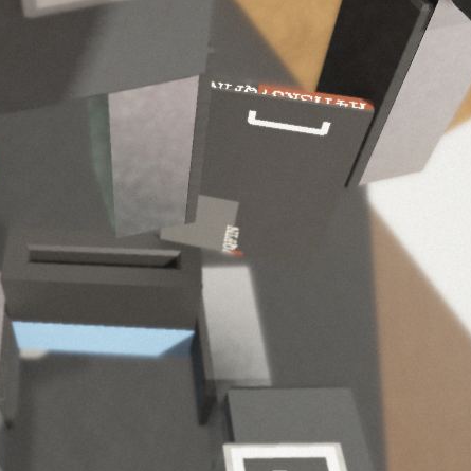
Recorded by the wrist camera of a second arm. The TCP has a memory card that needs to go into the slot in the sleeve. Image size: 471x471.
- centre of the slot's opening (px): [102, 256]
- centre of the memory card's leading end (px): [234, 249]
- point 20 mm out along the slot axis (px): [100, 170]
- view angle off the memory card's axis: 37°
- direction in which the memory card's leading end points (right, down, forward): [0.07, 0.57, 0.82]
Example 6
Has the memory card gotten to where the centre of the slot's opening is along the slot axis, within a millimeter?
yes
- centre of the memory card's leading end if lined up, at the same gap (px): [102, 254]
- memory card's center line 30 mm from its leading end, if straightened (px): [274, 101]
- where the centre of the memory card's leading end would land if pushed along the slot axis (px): [233, 252]
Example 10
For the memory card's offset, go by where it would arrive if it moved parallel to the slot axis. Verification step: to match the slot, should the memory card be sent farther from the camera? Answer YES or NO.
NO
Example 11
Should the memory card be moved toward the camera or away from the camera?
toward the camera
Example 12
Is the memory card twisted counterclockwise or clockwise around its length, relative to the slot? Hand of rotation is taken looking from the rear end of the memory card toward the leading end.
clockwise
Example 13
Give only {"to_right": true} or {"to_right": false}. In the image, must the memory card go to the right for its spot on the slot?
{"to_right": false}
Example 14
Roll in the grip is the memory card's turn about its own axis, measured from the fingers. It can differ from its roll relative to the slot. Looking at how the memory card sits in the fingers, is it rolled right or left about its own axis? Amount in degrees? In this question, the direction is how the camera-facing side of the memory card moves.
left, 30°
